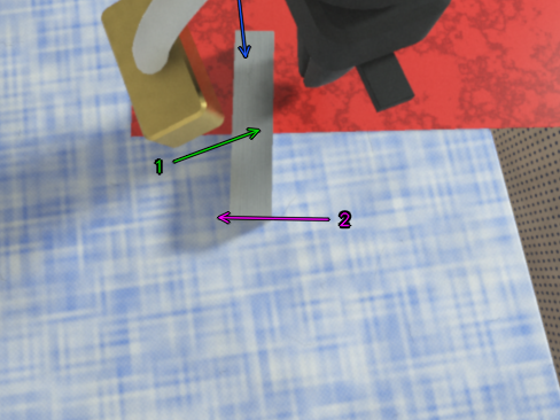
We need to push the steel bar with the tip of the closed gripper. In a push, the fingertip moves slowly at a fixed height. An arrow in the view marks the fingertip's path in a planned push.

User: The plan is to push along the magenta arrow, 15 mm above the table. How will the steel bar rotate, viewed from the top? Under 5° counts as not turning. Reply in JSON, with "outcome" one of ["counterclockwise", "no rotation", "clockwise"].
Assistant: {"outcome": "clockwise"}
